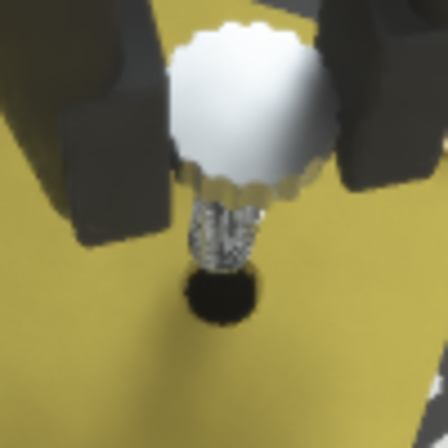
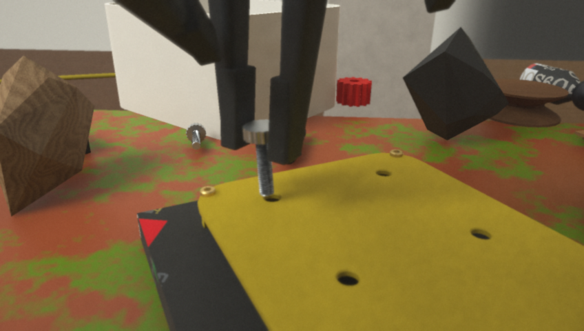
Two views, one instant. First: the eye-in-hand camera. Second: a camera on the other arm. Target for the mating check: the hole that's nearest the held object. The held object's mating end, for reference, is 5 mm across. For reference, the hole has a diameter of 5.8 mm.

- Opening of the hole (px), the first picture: (222, 289)
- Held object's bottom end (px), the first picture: (220, 244)
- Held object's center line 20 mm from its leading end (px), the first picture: (244, 129)
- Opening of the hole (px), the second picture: (272, 197)
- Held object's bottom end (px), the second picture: (266, 193)
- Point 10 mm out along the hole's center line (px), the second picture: (272, 170)
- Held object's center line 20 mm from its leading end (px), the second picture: (262, 137)
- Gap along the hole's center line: 3 mm
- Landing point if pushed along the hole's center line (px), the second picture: (267, 200)
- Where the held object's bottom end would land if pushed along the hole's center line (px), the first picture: (218, 256)
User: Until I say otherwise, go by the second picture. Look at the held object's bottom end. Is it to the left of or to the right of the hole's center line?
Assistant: Left
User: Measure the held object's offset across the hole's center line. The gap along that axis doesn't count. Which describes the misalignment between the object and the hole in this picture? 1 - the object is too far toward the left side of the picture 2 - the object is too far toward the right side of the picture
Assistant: 1
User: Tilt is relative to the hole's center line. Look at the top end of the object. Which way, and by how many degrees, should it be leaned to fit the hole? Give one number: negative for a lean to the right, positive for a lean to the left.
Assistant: -3°
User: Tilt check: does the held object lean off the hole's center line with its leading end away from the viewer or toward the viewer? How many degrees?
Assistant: 0°
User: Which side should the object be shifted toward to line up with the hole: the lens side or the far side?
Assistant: the far side
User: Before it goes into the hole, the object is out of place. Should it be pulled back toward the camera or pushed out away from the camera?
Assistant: Pushed out
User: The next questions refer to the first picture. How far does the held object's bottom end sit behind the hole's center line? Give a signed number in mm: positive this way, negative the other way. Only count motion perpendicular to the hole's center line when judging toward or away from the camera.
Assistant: 3
